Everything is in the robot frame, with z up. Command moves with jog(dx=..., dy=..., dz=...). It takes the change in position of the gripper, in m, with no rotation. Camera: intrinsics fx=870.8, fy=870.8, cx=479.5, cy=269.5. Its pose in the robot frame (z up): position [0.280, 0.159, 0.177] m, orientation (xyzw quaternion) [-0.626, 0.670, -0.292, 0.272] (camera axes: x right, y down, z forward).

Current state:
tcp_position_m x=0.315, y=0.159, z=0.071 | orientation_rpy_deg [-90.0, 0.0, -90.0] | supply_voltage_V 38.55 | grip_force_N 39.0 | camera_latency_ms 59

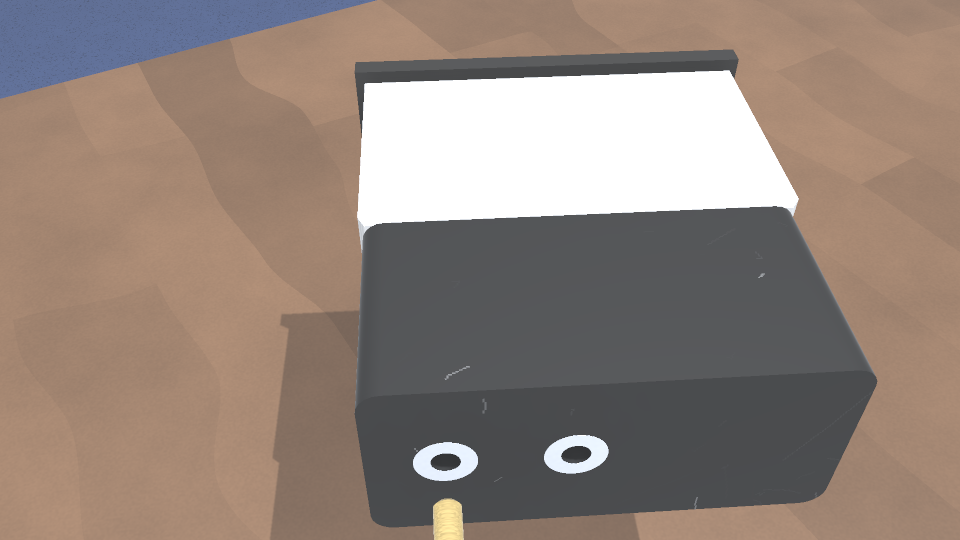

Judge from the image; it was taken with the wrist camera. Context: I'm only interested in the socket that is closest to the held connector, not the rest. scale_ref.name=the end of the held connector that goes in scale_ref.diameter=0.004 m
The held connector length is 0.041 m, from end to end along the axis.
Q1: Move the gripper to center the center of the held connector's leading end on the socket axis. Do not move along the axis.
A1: jog(dx=0.000, dy=0.000, dz=0.000)
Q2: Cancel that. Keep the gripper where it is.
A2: jog(dx=0.000, dy=0.000, dz=0.000)
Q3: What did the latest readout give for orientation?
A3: [-90.0, 0.0, -90.0]
